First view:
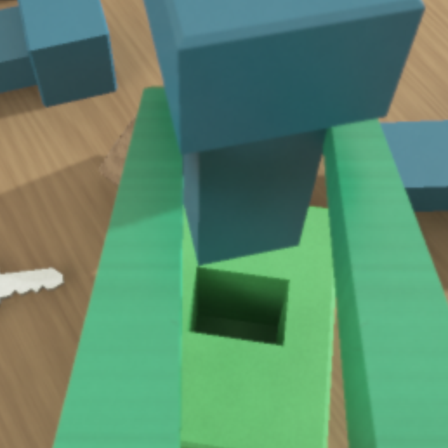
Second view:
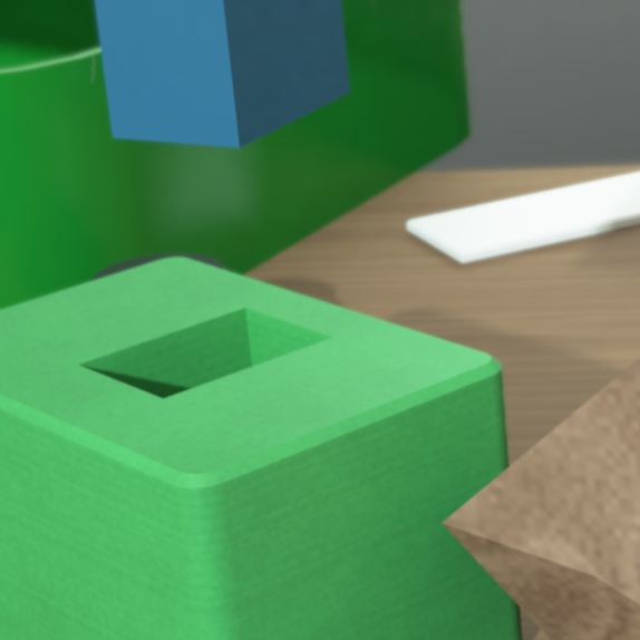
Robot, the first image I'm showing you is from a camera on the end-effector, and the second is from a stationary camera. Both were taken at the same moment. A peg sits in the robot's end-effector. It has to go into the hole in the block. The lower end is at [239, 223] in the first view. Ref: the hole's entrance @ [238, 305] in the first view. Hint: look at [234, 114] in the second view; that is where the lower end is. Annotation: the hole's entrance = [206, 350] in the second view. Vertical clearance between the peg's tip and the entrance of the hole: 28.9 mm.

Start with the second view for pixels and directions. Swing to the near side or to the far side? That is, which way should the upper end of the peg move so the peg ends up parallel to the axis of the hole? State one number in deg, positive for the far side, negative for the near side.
+0.5
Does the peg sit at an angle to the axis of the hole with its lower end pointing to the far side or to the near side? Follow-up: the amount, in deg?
0.5 degrees to the far side
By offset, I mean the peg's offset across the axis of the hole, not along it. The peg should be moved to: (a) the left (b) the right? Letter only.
a
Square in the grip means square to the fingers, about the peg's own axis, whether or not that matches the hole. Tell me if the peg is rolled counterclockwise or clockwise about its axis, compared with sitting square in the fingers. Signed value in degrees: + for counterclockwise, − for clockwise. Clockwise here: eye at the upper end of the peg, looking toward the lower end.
+12.4
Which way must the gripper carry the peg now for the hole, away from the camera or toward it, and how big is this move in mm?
Away from the camera, 5.6 mm.
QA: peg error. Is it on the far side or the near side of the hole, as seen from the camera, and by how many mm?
Near side, 5.6 mm
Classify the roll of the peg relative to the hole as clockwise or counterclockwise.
Counterclockwise
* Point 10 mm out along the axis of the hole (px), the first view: [240, 290]
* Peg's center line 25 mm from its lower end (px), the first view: [245, 166]
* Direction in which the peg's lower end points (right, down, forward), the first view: [0.01, 0.56, 0.83]
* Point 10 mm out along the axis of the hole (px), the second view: [196, 269]
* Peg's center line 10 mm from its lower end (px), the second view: [224, 24]
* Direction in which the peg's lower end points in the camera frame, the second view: [0.06, 0.94, 0.34]
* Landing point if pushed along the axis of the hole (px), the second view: [262, 361]
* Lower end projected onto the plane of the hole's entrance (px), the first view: [234, 273]
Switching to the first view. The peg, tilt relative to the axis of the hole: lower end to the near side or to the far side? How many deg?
0.4 degrees to the near side
